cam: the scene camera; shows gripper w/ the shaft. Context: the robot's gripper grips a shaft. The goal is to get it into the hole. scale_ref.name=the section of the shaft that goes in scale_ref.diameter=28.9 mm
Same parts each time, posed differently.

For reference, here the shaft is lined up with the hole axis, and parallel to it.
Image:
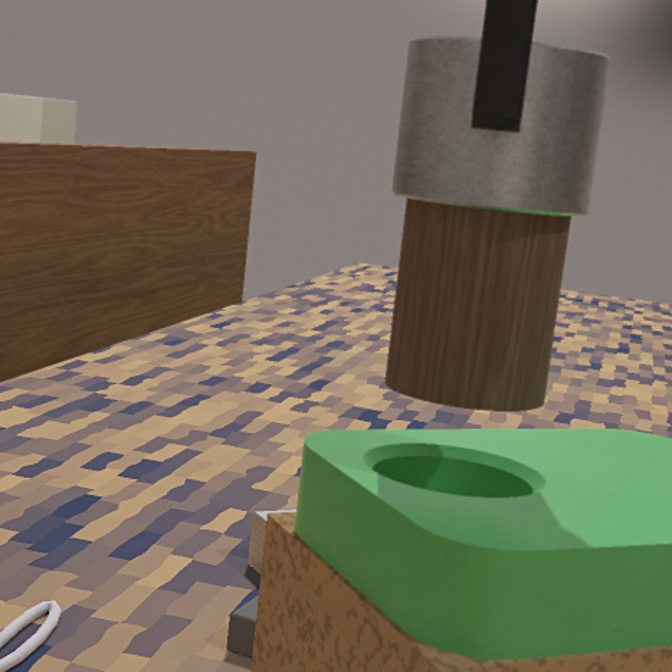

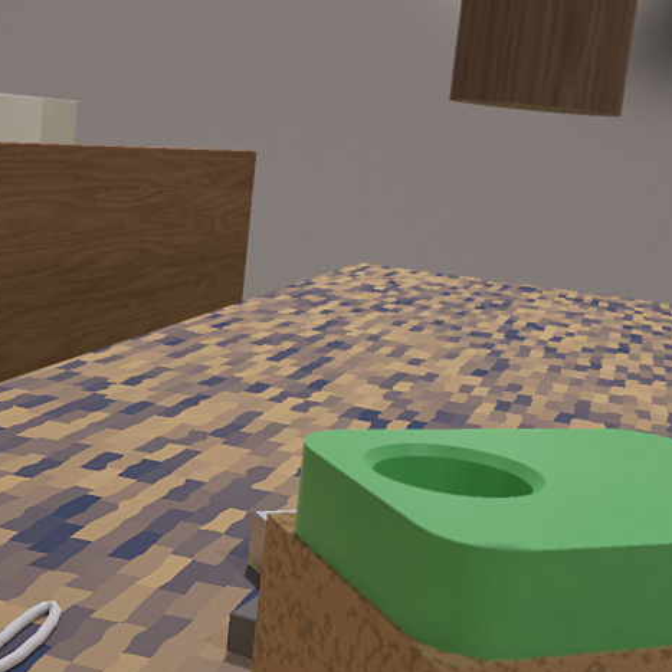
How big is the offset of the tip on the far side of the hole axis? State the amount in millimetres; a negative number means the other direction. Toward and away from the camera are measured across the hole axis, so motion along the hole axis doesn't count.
-3.1
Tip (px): [533, 108]
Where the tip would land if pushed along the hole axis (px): [483, 477]
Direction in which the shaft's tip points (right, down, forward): [-0.10, 0.98, 0.18]

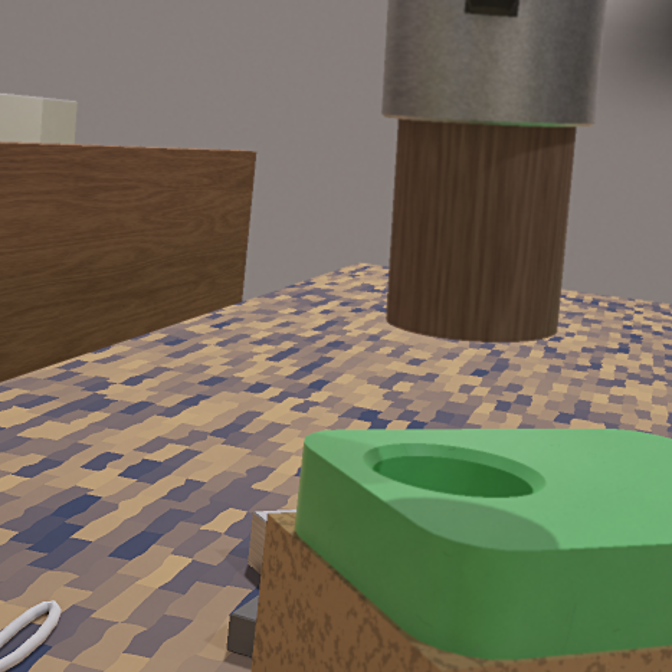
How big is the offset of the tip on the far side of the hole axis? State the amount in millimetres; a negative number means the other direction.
-11.7
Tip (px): [470, 323]
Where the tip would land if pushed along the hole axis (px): [449, 485]
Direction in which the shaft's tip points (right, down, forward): [-0.04, 0.97, 0.22]

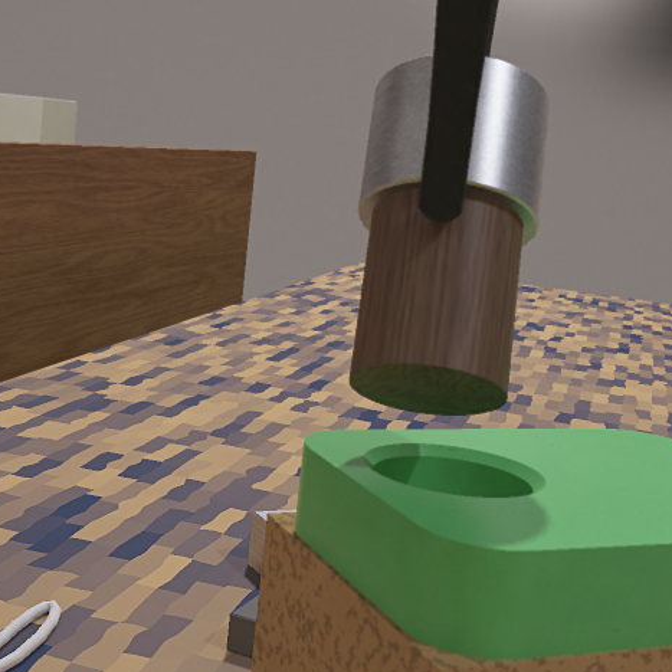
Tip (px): [427, 391]
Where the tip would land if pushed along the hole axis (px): [417, 464]
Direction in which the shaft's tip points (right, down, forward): [-0.15, 0.93, -0.33]

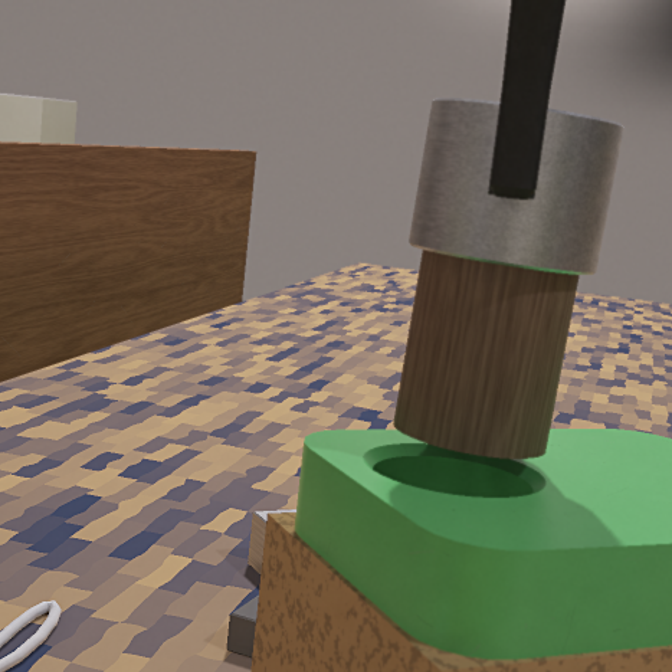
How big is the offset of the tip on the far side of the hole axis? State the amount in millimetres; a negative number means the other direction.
7.2
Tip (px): [468, 436]
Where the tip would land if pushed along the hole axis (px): [465, 460]
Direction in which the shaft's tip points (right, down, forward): [-0.15, 0.98, 0.15]
